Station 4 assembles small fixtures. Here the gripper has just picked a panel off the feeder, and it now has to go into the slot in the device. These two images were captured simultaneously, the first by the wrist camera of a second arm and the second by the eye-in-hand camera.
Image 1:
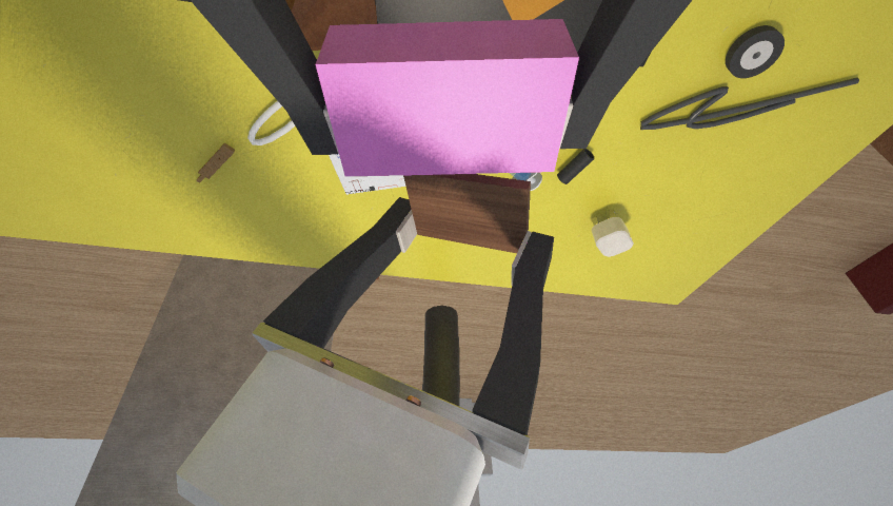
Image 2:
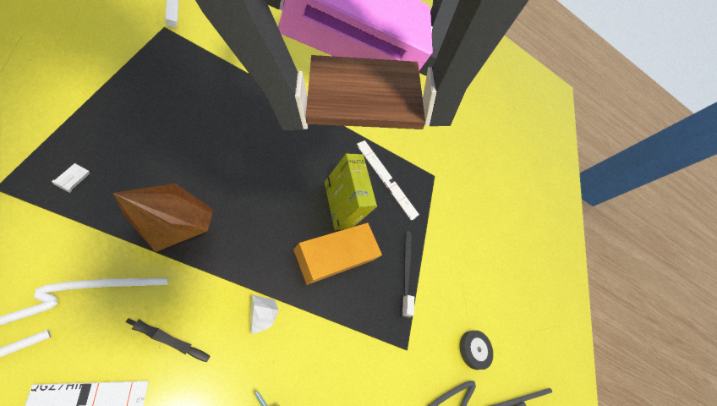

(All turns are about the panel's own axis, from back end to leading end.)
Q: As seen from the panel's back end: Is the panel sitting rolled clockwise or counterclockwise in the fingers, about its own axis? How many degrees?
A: 6.4 degrees clockwise
